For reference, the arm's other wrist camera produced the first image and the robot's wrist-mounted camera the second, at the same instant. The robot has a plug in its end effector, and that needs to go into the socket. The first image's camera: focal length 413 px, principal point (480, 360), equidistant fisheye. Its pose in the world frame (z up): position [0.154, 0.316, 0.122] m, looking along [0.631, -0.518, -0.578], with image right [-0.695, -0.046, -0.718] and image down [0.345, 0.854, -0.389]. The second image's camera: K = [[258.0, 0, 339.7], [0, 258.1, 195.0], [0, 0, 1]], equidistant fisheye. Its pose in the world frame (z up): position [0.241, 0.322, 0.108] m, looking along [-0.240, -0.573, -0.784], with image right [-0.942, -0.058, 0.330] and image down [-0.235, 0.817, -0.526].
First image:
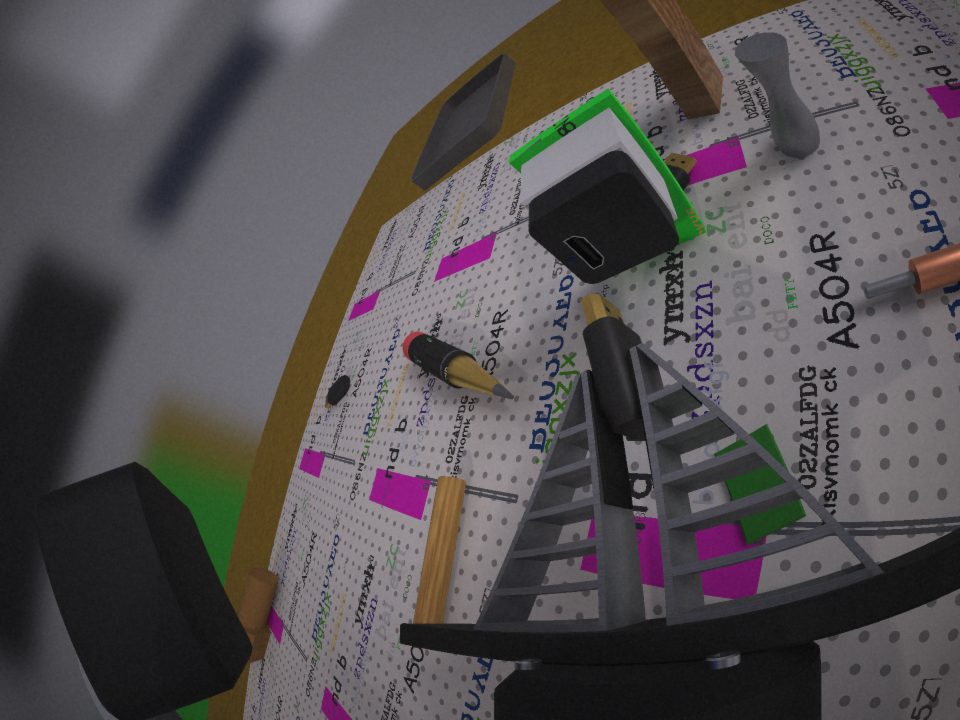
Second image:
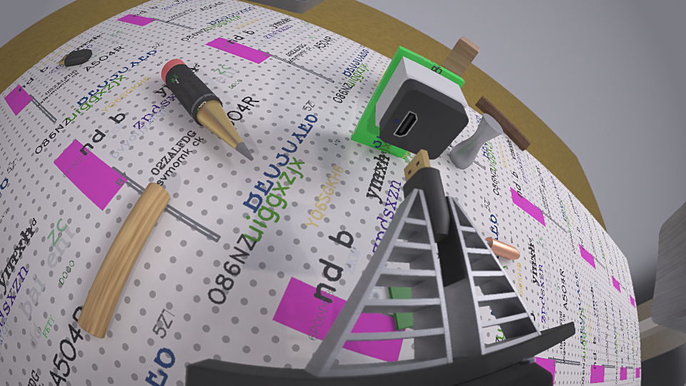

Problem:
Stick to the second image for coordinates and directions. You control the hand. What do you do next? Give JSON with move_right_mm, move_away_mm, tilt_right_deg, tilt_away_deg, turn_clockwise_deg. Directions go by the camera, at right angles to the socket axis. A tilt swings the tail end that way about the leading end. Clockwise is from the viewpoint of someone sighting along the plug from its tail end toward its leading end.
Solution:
{"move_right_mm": -2.6, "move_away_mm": -1.9, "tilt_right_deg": -5, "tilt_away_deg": -9, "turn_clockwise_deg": 2}
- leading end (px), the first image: (602, 305)
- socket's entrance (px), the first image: (586, 251)
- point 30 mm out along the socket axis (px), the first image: (594, 340)
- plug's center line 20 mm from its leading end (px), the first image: (623, 374)
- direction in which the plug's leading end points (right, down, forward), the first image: [-0.08, -0.84, 0.53]
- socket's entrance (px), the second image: (406, 125)
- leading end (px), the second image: (416, 160)
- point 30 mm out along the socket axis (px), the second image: (411, 174)
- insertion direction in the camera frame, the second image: [0.11, -0.80, 0.59]
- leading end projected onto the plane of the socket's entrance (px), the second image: (412, 127)
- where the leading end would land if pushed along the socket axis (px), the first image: (596, 247)
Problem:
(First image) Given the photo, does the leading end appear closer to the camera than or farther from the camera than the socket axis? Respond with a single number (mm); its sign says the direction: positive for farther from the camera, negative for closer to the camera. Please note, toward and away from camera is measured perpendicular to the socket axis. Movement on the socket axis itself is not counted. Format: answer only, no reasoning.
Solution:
-1.5
